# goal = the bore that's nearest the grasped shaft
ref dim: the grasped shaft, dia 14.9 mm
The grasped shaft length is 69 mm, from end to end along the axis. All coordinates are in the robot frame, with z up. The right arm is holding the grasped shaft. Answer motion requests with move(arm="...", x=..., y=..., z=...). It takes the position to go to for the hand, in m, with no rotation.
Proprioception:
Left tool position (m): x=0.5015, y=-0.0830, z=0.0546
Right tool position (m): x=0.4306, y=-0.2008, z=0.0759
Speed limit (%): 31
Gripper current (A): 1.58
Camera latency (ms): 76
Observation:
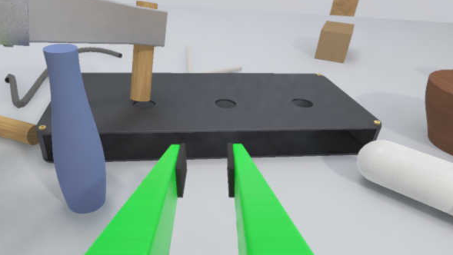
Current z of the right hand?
0.0759 m
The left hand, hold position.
move(arm="left", x=0.5015, y=-0.0830, z=0.0546)
